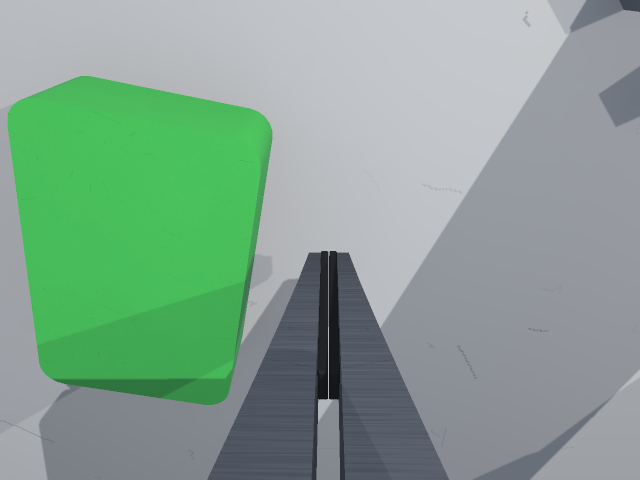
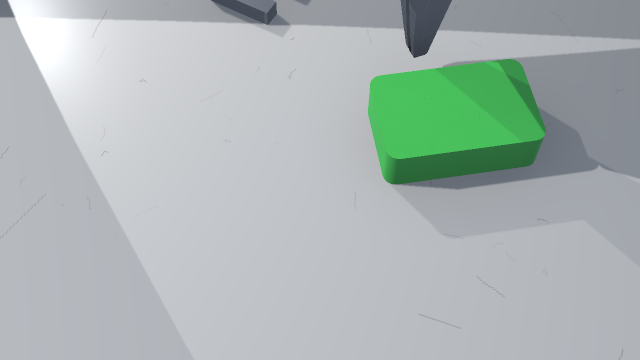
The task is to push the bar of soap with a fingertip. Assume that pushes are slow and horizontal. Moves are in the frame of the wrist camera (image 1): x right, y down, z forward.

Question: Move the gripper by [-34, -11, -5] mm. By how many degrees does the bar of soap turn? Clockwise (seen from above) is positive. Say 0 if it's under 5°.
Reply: -20

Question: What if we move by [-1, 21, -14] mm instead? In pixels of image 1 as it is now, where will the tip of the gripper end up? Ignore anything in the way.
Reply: [325, 354]

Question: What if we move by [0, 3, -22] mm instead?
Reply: [330, 281]
